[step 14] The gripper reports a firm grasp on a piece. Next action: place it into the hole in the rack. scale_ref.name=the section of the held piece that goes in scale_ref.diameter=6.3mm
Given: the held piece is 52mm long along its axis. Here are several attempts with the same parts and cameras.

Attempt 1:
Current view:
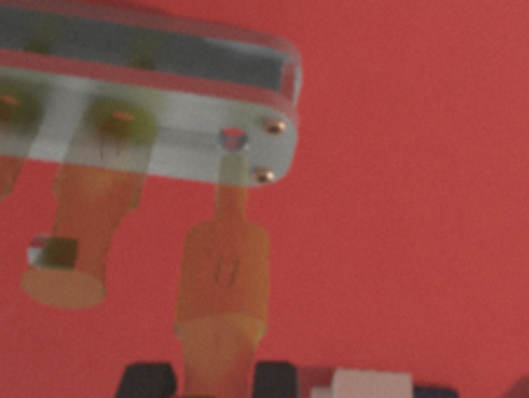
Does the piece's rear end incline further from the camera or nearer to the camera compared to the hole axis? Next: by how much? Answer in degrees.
further, 4°
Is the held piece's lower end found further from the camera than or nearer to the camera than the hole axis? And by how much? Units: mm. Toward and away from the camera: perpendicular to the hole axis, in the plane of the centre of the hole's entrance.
further, 2.2 mm
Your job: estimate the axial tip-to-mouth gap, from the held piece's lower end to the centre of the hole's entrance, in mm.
3.7 mm

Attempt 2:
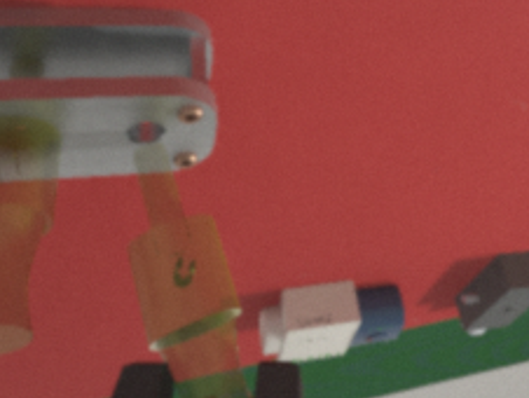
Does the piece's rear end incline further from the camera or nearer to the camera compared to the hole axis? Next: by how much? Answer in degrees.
further, 7°
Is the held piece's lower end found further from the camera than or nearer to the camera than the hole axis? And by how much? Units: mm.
further, 2.1 mm
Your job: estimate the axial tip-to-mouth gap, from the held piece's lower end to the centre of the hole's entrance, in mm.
2.7 mm

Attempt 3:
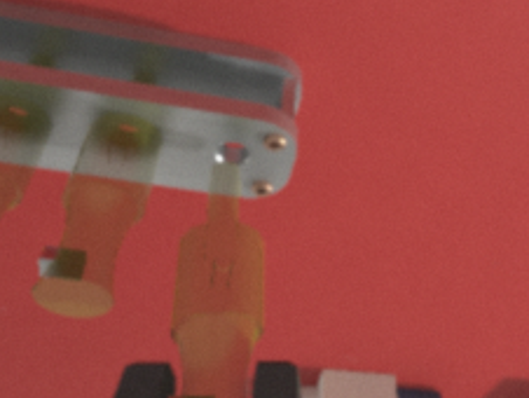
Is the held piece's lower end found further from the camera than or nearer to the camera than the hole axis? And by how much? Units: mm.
nearer, 1.0 mm
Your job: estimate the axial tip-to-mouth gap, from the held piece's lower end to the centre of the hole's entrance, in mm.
5.2 mm

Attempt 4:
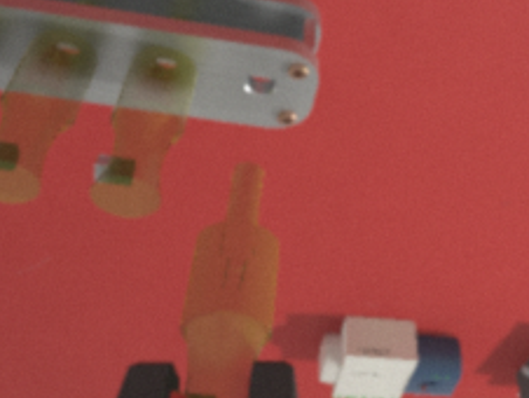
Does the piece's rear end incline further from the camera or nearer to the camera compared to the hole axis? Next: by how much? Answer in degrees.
0°
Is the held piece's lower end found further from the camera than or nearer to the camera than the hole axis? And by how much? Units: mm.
0.0 mm
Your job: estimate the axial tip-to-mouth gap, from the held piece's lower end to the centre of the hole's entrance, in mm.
25.1 mm
